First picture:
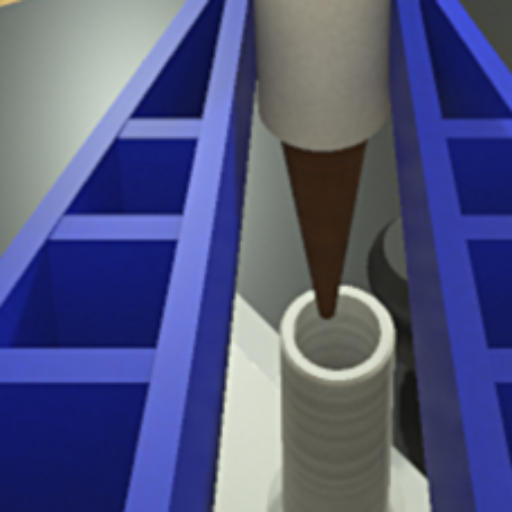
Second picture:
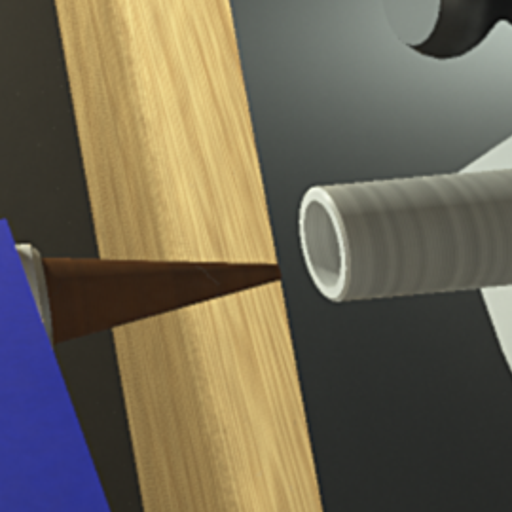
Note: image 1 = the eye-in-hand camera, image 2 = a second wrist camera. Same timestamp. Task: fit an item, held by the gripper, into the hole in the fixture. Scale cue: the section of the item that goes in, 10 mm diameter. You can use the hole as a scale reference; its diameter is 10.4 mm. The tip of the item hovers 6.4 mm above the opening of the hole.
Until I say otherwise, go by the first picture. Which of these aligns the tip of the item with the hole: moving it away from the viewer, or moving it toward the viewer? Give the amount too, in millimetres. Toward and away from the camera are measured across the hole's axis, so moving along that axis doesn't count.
away, 3.3 mm
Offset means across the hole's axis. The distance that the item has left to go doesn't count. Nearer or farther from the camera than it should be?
nearer
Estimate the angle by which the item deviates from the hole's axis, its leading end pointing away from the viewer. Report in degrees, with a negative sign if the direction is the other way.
2
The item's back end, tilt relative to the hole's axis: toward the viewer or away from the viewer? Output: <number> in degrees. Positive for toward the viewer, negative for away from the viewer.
2
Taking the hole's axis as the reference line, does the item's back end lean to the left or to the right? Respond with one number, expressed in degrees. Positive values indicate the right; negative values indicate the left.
-1
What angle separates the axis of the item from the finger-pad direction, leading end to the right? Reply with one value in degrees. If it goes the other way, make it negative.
1
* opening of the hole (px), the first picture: [336, 330]
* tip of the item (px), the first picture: [326, 311]
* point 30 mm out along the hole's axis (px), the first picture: [338, 114]
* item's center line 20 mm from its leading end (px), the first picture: [324, 168]
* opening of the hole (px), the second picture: [321, 243]
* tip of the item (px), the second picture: [277, 272]
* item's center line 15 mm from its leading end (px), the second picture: [149, 287]
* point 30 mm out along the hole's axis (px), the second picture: [70, 267]
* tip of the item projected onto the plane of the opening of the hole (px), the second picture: [333, 266]
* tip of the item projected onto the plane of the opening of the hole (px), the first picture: [326, 355]
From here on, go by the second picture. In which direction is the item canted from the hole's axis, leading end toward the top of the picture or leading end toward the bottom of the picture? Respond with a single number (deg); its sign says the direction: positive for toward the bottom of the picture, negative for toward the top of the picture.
-2
